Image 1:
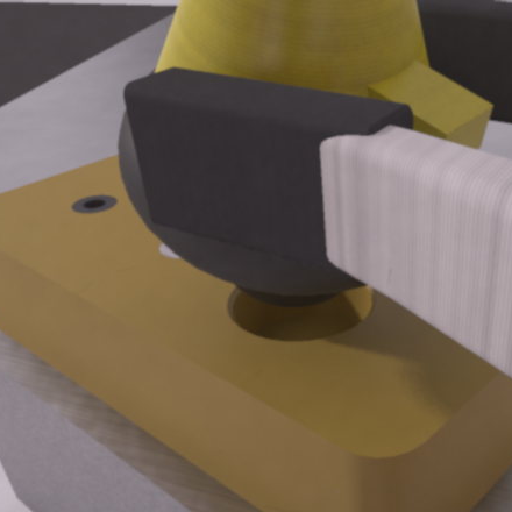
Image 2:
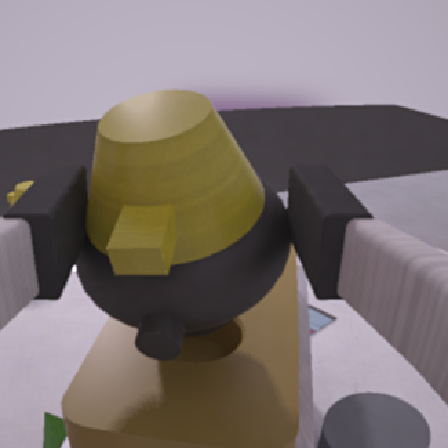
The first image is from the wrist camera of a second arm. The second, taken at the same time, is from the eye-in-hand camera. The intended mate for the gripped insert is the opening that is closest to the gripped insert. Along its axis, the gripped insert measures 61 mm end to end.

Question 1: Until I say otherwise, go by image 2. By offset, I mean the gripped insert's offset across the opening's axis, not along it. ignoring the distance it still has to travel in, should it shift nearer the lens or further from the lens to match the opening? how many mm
nearer the lens, 2 mm

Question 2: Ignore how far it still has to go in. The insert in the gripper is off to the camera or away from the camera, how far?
Away from the camera, 2 mm.

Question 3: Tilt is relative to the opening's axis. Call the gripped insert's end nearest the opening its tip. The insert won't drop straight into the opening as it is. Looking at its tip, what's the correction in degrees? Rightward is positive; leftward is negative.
-9°

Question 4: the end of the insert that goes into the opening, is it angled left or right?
right

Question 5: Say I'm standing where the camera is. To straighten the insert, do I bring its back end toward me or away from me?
Away

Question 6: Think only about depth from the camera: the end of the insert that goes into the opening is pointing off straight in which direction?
Away from the camera
